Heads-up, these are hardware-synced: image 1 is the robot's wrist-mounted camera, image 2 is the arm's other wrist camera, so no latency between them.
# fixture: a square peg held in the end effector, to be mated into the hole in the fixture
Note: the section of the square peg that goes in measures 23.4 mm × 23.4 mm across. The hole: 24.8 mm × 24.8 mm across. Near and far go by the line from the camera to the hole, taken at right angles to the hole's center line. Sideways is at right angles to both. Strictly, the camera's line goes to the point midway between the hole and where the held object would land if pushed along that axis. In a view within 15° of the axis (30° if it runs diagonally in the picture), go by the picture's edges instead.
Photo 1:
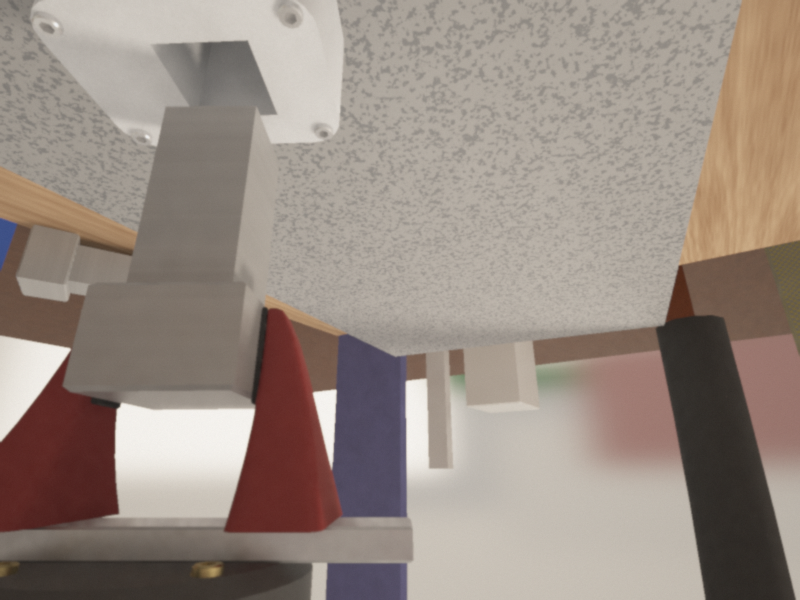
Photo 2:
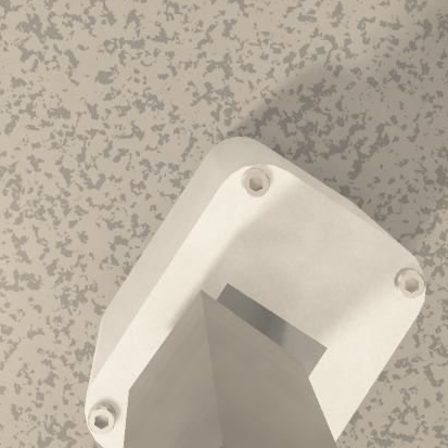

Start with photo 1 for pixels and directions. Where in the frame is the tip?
[227, 137]
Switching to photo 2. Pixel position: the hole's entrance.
[244, 365]
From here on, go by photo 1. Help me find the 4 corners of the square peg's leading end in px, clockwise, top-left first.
[165, 106], [256, 105], [279, 163], [203, 164]
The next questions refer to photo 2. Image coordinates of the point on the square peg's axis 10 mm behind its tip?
[220, 409]
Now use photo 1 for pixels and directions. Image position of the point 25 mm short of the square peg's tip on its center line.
[215, 214]
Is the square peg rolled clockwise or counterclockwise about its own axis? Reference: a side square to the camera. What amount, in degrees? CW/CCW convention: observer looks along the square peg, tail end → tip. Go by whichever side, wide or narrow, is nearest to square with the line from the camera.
counterclockwise, 25 deg
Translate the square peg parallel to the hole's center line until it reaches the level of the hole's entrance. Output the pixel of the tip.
[232, 106]
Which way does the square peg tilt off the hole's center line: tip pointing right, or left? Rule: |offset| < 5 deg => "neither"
neither
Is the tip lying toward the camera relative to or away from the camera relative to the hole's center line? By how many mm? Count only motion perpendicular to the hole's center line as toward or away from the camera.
away, 7 mm
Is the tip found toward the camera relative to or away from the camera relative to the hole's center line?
away
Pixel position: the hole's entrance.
[219, 82]
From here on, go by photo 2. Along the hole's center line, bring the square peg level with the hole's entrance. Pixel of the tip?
[209, 344]
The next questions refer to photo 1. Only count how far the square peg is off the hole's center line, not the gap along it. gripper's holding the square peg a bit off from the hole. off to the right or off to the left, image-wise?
to the right
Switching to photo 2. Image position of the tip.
[215, 375]
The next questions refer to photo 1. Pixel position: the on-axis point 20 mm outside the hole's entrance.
[208, 141]
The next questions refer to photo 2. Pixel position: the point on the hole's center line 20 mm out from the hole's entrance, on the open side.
[261, 429]
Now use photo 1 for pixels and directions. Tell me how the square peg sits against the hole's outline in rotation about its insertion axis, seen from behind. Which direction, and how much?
Clockwise, 2 degrees
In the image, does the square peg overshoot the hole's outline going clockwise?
Yes.
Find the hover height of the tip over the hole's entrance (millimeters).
11 mm
